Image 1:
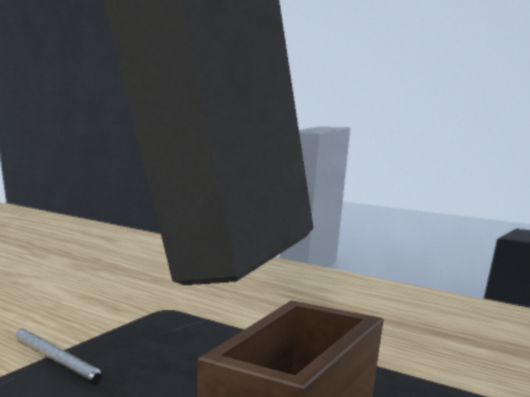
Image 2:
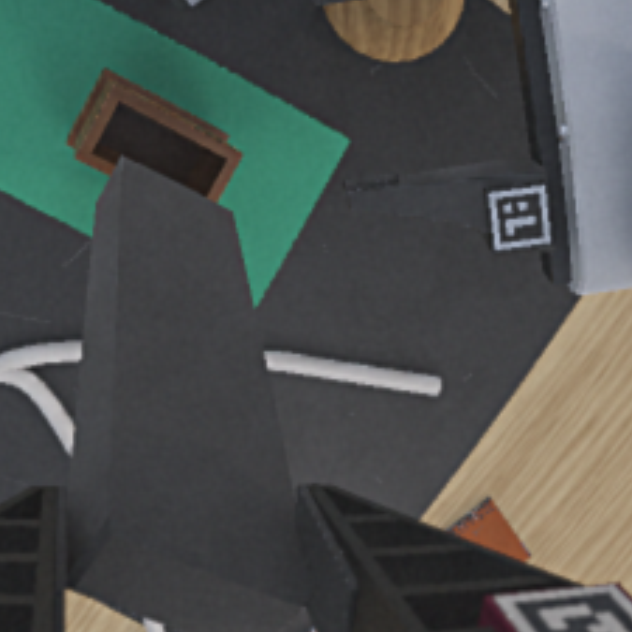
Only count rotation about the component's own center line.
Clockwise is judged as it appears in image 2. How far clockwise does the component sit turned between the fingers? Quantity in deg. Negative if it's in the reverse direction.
26

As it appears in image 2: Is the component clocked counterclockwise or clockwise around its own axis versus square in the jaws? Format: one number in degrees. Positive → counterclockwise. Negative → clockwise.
-26

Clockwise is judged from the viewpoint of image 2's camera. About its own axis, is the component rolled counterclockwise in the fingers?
No

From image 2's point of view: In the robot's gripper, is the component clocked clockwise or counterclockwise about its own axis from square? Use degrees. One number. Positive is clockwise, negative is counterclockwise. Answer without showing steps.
26
